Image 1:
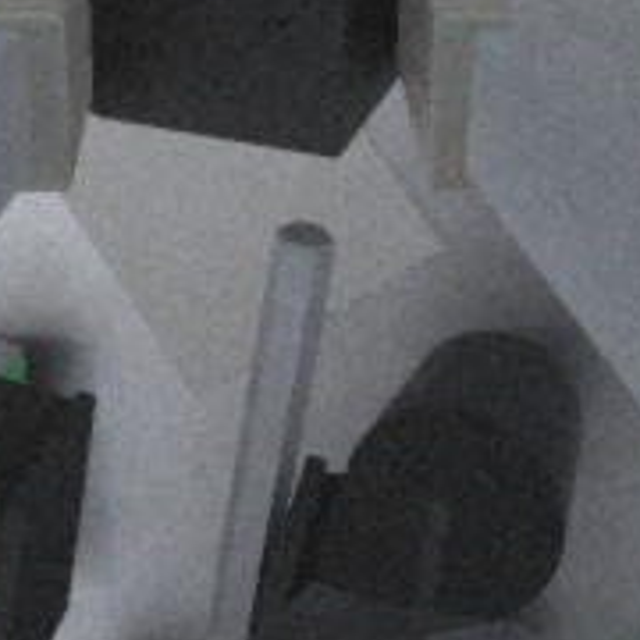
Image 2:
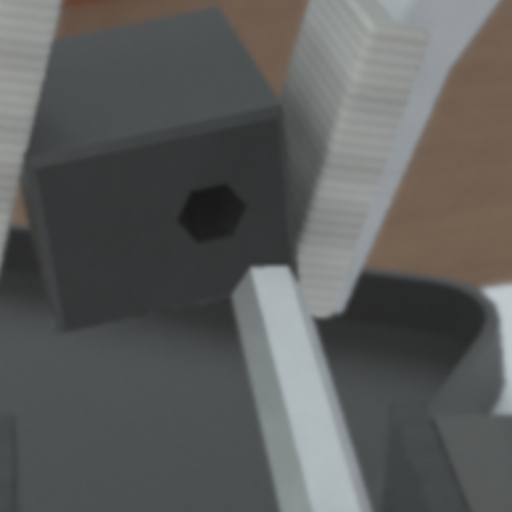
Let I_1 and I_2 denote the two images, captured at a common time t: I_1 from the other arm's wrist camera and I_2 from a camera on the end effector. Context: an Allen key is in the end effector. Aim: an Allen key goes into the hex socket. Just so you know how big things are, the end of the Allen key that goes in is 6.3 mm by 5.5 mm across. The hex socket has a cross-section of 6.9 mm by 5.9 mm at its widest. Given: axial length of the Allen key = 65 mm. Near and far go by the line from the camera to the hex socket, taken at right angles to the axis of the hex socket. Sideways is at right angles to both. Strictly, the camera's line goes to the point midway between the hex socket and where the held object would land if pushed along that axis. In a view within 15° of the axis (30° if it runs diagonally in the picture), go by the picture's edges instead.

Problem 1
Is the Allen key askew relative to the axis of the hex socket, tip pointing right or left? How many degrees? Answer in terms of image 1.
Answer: right, 8°

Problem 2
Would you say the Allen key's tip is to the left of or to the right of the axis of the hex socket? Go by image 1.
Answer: right

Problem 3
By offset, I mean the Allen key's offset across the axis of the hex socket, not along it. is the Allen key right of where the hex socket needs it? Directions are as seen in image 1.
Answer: yes

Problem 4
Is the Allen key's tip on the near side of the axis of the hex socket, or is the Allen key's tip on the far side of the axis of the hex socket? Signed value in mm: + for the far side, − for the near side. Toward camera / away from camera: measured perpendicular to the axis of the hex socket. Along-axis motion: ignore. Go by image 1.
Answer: 0.2

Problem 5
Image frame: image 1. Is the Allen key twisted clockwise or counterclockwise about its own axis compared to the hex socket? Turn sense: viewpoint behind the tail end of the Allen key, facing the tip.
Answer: clockwise
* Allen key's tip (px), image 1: (306, 234)
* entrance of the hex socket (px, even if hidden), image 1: (290, 109)
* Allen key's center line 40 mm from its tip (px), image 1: (247, 568)
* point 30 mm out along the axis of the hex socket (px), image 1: (284, 383)
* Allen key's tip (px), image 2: (267, 291)
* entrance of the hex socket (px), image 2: (212, 213)
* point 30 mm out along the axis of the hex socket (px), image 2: (304, 404)
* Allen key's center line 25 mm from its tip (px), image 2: (316, 473)
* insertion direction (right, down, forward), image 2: [-0.11, -0.45, 0.89]
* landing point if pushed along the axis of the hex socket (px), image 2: (229, 216)
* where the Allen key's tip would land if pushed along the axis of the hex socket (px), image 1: (310, 109)

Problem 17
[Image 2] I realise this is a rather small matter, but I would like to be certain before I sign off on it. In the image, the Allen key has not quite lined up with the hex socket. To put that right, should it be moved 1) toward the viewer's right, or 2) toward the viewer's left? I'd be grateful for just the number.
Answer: 2

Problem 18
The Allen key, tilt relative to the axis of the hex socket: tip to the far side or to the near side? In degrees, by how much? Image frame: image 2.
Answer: far side, 4°

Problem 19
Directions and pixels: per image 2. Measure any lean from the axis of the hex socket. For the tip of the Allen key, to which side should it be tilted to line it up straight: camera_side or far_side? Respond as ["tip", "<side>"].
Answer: ["tip", "camera_side"]

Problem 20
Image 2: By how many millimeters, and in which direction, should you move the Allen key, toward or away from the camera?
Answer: 1.2 mm toward the camera

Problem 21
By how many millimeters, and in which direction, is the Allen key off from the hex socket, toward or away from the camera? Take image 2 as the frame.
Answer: 1.2 mm away from the camera
